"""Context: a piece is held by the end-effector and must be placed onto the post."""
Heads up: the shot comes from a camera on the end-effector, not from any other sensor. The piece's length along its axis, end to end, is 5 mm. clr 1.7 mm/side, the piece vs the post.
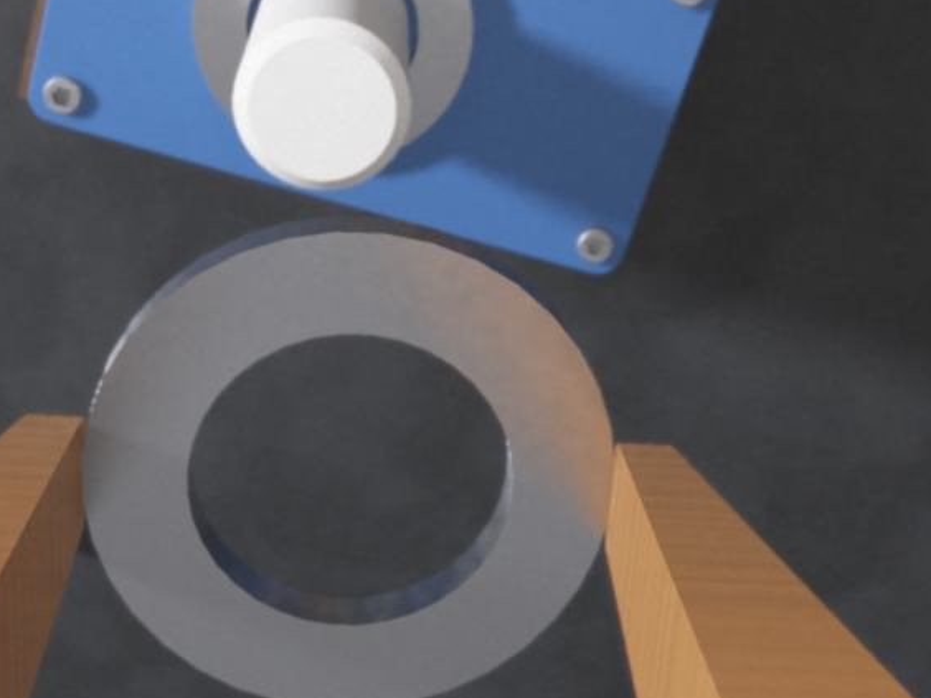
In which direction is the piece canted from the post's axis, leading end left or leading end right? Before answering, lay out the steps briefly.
Leading end at x=350, y=461
10 mm back along its center line: x=352, y=515
If it were straight, that would be at x=347, y=519
The difference has a component of 3.9 px right
At about 12.61 px/mm, that's 3.9 / 12.61 = 0.3 mm
Its rear end leans asin(0.3 / 10) = 2° that way, so its leading end points left
Final answer: Left

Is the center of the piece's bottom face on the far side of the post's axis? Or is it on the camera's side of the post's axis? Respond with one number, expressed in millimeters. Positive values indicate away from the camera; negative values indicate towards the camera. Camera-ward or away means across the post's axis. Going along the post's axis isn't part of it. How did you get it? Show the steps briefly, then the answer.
Leading end at x=350, y=461, post at x=321, y=109
Gap along the axis ≈ 90.4 mm
Pushed straight on, it lands at x=366, y=147
Its miss has a component of 32.3 px away from the camera
Scale that way ≈ 7.32 px/mm
Offset = 32.3 / 7.32 = 4.4 mm
Final answer: 4.4

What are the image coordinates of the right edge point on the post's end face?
x=395, y=117

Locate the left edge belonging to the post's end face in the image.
x=247, y=102

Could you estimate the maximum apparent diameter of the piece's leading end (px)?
516

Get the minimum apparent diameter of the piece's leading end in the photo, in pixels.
462

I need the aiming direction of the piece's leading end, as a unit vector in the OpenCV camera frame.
[-0.07, -0.40, 0.92]
